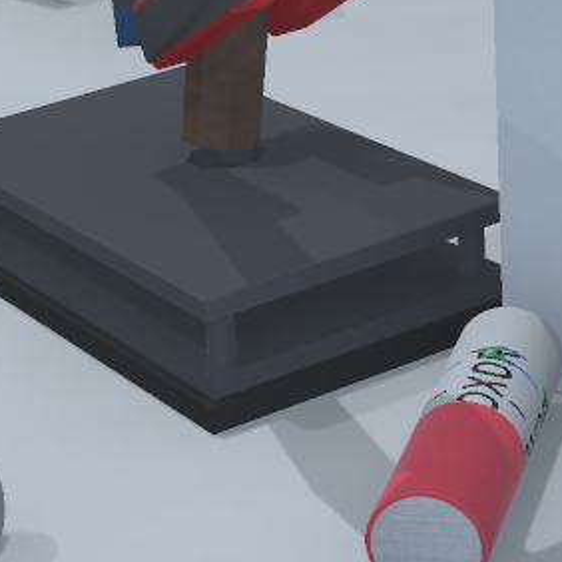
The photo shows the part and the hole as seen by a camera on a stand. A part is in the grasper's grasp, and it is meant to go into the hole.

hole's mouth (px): (226, 155)
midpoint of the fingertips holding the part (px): (222, 15)
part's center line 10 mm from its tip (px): (224, 89)
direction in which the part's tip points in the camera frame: [-0.06, 0.89, 0.45]
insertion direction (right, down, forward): [0.10, 0.83, 0.55]
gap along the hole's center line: 3 mm
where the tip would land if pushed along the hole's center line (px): (222, 154)
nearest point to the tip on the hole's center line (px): (224, 141)
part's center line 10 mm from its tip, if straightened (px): (215, 90)
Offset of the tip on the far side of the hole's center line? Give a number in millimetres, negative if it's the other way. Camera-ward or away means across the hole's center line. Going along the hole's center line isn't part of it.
0
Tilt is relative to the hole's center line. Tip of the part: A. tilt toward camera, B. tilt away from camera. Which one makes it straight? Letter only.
B
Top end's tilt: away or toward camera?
away
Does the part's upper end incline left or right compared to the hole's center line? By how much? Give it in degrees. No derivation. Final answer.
10° right
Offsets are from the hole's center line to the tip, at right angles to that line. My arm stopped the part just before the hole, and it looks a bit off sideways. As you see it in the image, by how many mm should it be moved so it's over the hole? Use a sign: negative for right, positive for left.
-1 mm
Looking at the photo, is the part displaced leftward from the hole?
Yes
